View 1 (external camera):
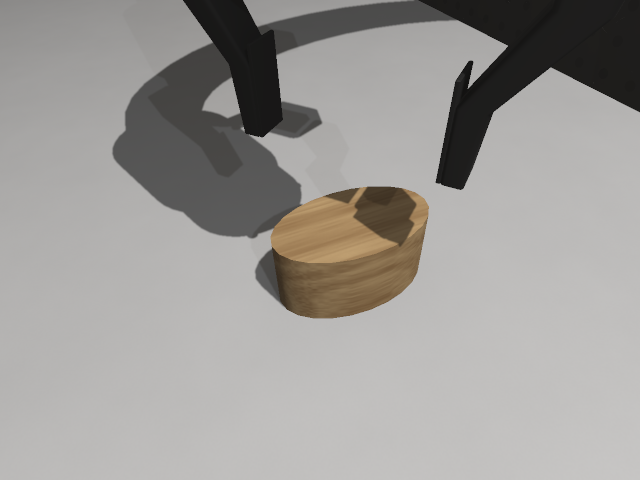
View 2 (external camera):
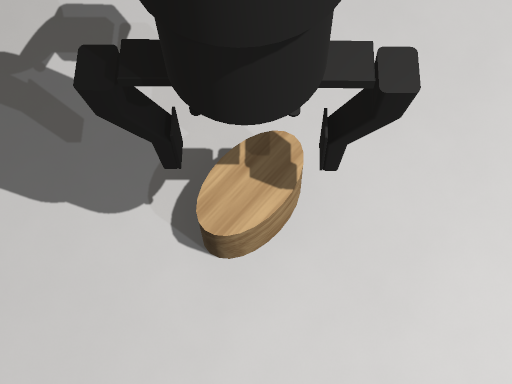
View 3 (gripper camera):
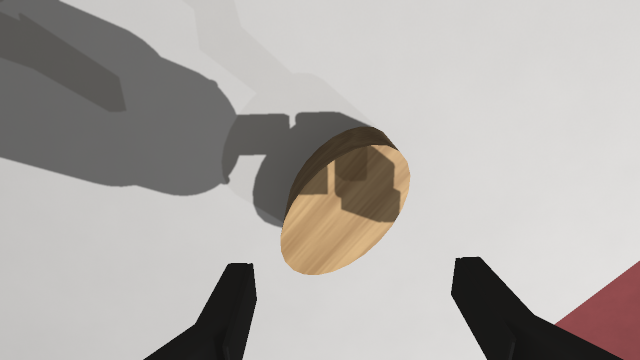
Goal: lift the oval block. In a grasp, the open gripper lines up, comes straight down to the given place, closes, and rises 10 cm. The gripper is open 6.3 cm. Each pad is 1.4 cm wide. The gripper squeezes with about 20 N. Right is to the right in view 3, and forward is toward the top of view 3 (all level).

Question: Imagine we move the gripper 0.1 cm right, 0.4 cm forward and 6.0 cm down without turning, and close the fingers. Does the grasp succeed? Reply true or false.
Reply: true

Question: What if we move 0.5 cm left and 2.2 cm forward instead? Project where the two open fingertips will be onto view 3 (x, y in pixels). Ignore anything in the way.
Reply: [235, 219] and [447, 214]

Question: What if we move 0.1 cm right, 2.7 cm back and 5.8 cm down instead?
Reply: [280, 253] and [405, 250]
